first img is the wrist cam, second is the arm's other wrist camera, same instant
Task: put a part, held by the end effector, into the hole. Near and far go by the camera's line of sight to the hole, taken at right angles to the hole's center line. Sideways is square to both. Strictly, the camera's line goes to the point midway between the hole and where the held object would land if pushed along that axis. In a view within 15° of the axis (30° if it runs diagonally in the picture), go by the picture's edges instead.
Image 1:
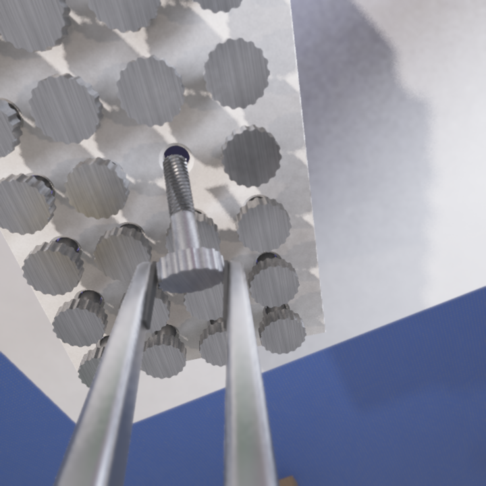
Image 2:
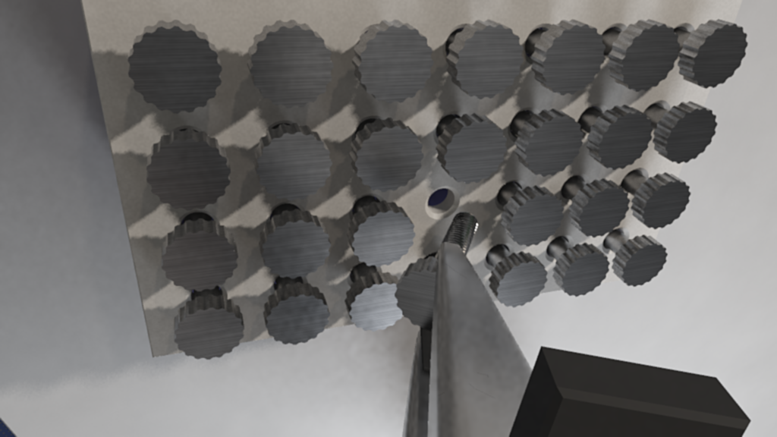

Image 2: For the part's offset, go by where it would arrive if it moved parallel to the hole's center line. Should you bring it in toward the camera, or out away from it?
In toward the camera
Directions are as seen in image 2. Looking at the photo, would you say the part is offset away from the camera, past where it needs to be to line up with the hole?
Yes
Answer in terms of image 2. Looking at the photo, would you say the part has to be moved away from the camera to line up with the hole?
No
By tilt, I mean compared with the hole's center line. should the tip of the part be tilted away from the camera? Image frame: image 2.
no
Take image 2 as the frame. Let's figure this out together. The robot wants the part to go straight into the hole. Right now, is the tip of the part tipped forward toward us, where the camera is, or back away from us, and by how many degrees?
Back away from us, 24.8 degrees.
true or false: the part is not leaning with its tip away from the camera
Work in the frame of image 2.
false
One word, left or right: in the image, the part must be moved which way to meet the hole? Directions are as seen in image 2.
left
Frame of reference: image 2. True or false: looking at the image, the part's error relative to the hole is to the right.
True
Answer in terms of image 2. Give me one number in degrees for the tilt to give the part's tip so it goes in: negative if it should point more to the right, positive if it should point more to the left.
+27.6°
